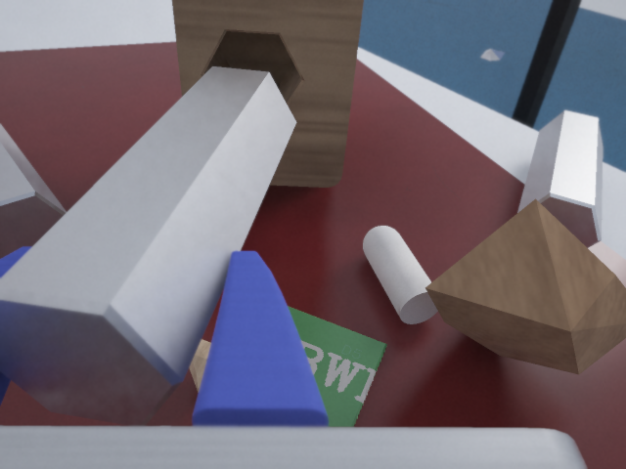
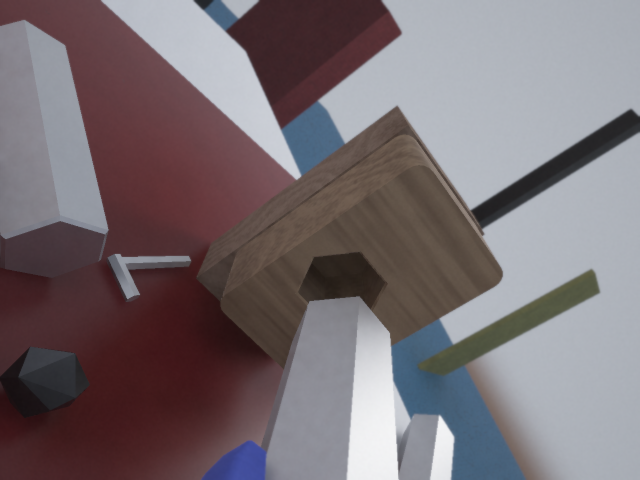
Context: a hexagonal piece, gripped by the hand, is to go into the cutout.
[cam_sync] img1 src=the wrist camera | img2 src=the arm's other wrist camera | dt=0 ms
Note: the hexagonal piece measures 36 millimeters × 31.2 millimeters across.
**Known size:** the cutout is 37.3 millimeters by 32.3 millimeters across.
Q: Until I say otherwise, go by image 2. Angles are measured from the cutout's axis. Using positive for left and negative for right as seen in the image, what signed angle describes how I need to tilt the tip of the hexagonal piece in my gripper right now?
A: 5°

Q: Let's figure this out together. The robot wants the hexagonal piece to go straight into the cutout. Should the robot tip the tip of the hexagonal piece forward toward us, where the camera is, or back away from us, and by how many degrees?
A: Forward toward us, 9 degrees.

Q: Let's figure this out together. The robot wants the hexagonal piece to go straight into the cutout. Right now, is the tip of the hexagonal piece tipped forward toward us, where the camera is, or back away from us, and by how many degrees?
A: Back away from us, 9 degrees.

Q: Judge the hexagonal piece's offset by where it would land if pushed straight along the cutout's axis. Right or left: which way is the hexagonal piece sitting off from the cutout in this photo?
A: left

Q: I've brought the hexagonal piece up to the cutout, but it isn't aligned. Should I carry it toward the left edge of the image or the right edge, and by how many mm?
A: The right edge, 1 mm

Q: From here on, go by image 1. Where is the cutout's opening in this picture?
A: (253, 77)

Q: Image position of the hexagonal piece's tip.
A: (243, 115)

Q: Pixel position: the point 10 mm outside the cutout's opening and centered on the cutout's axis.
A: (250, 87)

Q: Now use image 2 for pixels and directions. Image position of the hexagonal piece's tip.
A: (340, 335)

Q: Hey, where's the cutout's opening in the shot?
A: (341, 288)

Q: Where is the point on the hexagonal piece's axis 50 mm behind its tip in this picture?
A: (328, 429)

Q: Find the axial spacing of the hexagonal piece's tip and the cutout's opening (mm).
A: 31 mm

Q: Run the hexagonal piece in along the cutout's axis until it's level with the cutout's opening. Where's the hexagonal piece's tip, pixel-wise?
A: (338, 288)

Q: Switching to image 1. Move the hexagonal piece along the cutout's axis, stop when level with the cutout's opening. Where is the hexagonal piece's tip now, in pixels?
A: (251, 79)
